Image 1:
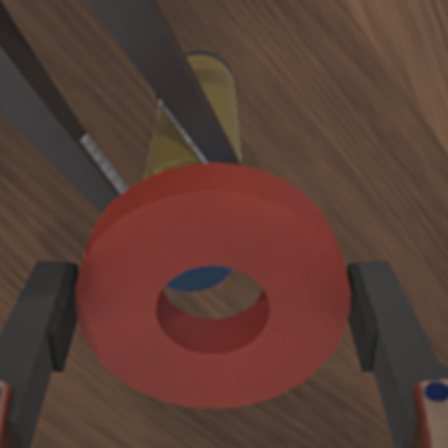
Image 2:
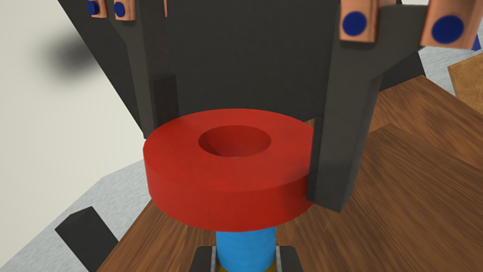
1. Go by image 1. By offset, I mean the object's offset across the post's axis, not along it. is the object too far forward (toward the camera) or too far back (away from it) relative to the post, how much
too far back, 0.9 mm
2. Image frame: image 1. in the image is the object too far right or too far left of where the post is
too far right
